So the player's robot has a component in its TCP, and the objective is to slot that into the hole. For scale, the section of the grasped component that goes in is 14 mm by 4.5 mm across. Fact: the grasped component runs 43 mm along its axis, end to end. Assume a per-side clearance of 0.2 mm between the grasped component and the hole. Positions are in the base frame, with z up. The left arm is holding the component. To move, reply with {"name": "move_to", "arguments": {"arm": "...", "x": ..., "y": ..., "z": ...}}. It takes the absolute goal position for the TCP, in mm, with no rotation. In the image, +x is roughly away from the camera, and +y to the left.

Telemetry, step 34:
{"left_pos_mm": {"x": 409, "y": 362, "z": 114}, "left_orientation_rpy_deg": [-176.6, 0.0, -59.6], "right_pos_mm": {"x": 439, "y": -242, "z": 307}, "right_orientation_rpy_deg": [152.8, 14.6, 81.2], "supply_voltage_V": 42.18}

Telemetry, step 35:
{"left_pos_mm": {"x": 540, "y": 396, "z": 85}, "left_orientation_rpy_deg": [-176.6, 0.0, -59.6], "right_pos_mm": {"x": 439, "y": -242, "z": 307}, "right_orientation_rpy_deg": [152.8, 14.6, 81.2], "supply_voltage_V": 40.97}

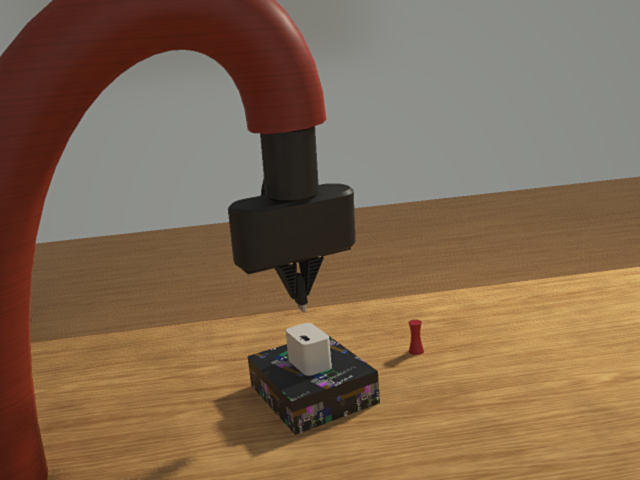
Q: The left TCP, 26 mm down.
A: {"name": "move_to", "arguments": {"arm": "left", "x": 540, "y": 396, "z": 59}}
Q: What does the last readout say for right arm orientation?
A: [152.8, 14.6, 81.2]
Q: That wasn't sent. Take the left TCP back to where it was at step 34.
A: {"name": "move_to", "arguments": {"arm": "left", "x": 409, "y": 362, "z": 114}}
